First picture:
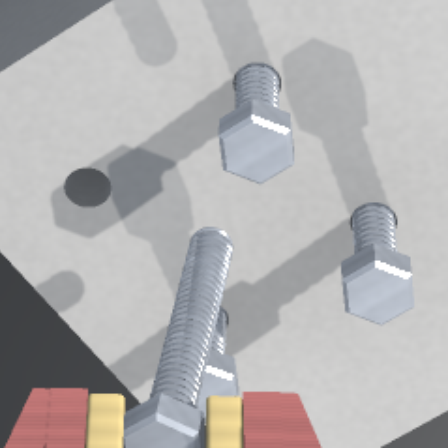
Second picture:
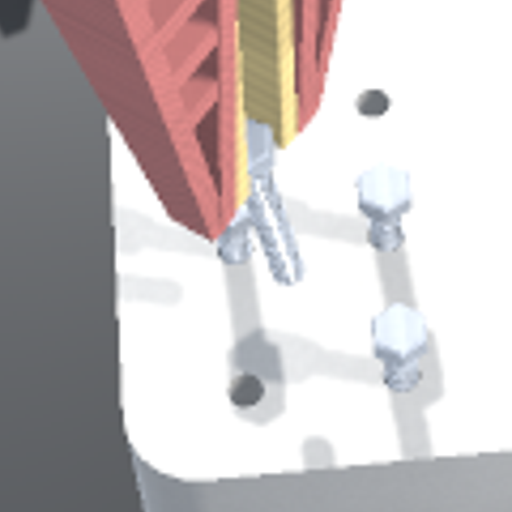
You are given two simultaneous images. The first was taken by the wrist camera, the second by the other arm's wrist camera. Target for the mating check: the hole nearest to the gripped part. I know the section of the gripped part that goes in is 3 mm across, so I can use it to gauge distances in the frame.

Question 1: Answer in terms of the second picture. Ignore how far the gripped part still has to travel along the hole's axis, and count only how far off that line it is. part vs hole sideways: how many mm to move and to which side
5 mm, left

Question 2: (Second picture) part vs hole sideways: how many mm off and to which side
5 mm, right

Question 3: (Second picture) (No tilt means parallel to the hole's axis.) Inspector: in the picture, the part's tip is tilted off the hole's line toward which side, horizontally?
Right

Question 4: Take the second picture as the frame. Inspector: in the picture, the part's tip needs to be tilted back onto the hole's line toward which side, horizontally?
Left

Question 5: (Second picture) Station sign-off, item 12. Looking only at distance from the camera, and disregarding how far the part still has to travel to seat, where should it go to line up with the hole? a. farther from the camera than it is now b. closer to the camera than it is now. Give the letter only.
b

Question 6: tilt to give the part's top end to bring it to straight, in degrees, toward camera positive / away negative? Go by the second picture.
-2°

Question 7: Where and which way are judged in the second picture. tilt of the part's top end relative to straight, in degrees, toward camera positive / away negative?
+2°
